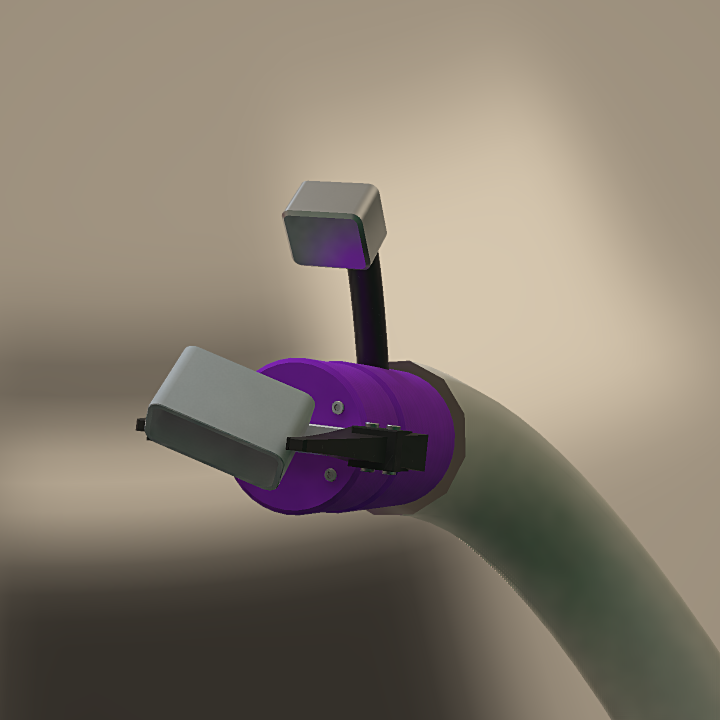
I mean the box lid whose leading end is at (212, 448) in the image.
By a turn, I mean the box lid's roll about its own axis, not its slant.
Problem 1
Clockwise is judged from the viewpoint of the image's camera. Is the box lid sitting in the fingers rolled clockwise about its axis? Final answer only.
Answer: Yes
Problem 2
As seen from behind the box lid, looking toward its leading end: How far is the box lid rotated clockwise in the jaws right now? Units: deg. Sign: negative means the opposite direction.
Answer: -24
